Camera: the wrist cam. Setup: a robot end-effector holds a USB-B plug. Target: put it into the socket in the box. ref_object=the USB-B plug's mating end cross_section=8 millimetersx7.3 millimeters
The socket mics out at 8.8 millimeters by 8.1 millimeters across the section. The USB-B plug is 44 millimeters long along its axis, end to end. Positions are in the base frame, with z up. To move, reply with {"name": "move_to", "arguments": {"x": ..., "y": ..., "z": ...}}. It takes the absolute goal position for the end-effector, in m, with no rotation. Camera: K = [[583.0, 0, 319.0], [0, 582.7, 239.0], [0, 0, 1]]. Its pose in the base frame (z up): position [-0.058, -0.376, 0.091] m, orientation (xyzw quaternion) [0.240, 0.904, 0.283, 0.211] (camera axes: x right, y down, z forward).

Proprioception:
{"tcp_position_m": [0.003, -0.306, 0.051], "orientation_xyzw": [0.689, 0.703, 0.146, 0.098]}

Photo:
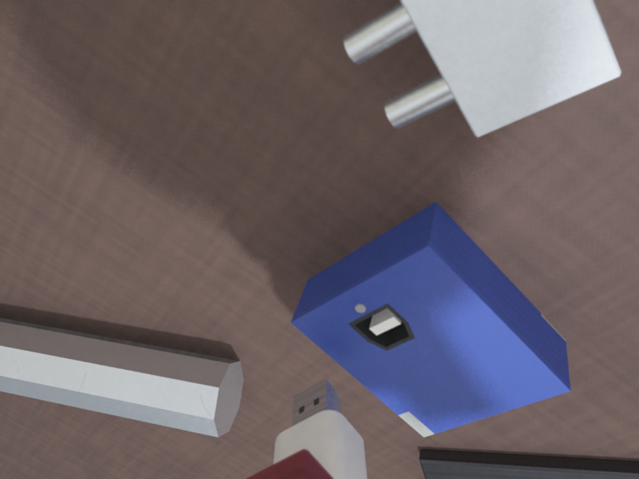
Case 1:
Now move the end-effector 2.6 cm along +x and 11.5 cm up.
{"name": "move_to", "arguments": {"x": 0.029, "y": -0.306, "z": 0.166}}

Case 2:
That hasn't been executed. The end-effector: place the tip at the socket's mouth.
{"name": "move_to", "arguments": {"x": -0.015, "y": -0.312, "z": 0.043}}
